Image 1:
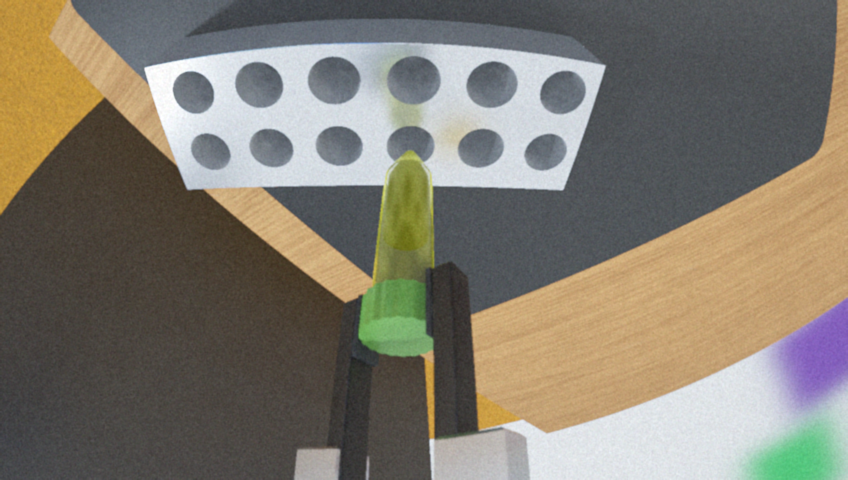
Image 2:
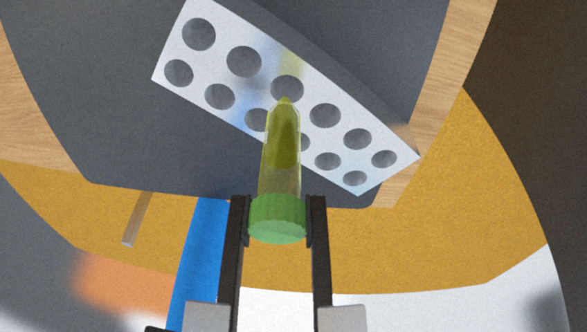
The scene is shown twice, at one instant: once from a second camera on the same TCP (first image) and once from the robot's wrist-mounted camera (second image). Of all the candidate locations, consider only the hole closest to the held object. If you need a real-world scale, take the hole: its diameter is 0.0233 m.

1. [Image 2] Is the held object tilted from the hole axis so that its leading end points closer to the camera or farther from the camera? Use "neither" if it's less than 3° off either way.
neither
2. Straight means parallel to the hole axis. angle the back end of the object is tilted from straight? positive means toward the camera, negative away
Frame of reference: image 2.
-2°
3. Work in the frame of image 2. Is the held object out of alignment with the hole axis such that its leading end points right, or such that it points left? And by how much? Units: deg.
left, 3°
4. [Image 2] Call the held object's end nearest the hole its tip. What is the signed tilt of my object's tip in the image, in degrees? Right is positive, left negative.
-3°
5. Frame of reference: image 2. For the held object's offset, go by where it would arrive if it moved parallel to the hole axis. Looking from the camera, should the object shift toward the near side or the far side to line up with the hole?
Near side
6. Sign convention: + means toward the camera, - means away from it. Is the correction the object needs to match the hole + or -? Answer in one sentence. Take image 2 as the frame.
The correction is +.
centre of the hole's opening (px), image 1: [410, 146]
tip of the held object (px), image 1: [410, 154]
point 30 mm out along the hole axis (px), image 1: [412, 186]
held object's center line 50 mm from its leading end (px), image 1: [405, 234]
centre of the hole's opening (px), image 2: [286, 89]
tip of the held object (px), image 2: [285, 99]
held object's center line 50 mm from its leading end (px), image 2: [281, 157]
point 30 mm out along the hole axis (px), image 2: [282, 117]
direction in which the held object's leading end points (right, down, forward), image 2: [0.02, -0.77, 0.64]
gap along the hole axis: 9.2 mm
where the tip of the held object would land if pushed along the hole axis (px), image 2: [286, 91]
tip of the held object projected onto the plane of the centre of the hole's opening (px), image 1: [409, 143]
